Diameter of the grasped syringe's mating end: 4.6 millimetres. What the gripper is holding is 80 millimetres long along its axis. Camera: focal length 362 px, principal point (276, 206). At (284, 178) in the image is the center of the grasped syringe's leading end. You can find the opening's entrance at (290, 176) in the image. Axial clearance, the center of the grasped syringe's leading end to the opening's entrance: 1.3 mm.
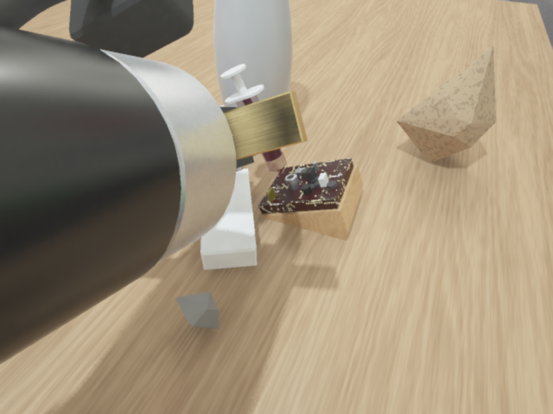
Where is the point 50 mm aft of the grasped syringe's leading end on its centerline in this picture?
(254, 115)
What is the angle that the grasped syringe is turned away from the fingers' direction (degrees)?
66°
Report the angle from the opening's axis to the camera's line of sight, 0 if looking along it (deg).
62°
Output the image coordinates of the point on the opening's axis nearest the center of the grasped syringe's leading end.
(289, 175)
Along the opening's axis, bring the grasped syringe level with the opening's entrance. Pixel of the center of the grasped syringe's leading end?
(284, 180)
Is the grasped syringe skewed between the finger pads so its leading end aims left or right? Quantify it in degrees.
Right, 2°
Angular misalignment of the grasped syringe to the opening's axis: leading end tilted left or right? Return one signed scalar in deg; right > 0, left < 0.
2
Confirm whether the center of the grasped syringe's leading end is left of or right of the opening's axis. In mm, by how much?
Left, 5 mm
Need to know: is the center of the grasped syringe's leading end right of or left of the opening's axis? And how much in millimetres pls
Left, 5 mm
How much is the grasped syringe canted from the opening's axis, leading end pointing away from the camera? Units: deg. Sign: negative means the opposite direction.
-1
